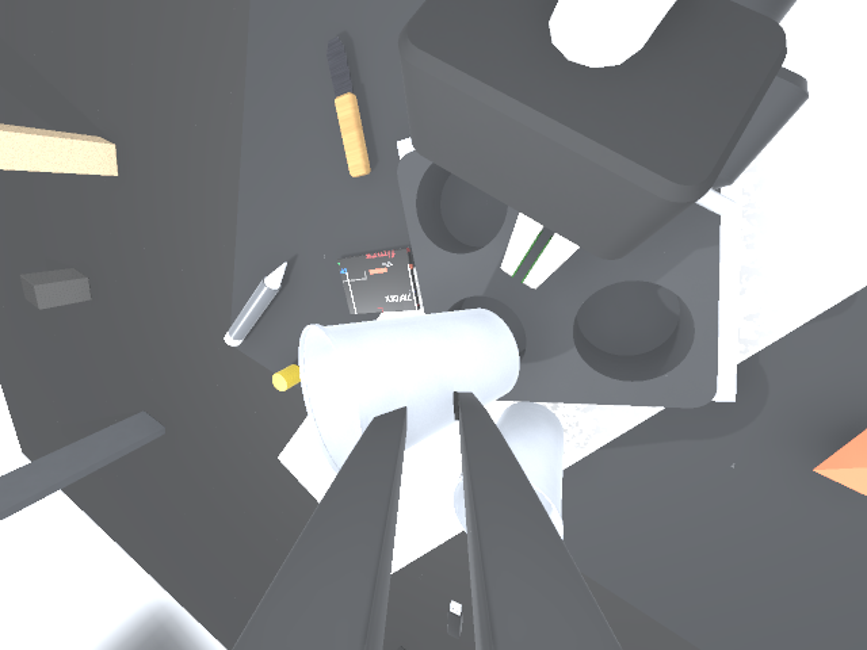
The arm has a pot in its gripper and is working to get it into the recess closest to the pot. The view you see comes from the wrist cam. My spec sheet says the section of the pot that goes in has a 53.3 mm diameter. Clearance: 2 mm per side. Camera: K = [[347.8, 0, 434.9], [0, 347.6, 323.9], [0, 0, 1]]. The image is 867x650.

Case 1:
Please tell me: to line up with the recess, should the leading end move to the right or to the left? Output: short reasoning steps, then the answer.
Leading end at [483, 353], recess at [481, 339]
Gap along the axis ≈ 20.0 mm
Pushed straight in, it lands at [492, 341]
Its miss has a component of 11.5 px to the right
Scale that way ≈ 1.53 px/mm
Offset = 11.5 / 1.53 = 7.5 mm
Answer: left

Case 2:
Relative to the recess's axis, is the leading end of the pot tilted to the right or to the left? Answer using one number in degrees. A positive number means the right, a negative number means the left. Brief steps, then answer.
Leading end at [483, 353]
50 mm back along its center line: [413, 375]
If it were straight, that would be at [452, 393]
The difference has a component of 45.4 px to the left
At about 1.92 px/mm, that's 45.4 / 1.92 = 23.6 mm
Its tail end leans asin(23.6 / 50) = 28° that way, so its leading end points to the right
Answer: 28

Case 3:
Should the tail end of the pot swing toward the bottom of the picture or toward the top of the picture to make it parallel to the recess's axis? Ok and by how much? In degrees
1 deg down

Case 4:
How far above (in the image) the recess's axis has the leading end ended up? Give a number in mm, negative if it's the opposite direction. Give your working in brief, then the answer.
Leading end at [483, 353], recess at [481, 339]
Gap along the axis ≈ 20.0 mm
Pushed straight in, it lands at [492, 341]
Its miss has a component of 0.4 px toward the bottom of the picture
Scale that way ≈ 1.45 px/mm
Offset = 0.4 / 1.45 = 0.3 mm
Answer: -0.3
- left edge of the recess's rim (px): [440, 332]
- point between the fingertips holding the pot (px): [433, 394]
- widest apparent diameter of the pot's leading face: 91 px
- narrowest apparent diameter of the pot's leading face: 62 px
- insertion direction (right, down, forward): [0.41, -0.30, 0.86]
